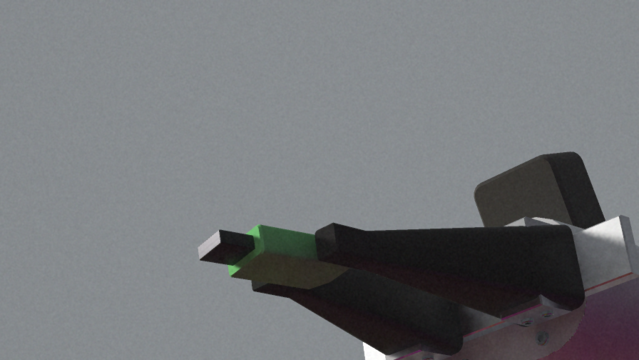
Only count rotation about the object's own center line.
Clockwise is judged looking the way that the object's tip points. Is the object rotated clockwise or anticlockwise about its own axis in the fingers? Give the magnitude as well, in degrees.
5° clockwise
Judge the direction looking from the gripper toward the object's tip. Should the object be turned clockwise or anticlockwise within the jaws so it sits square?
Anticlockwise
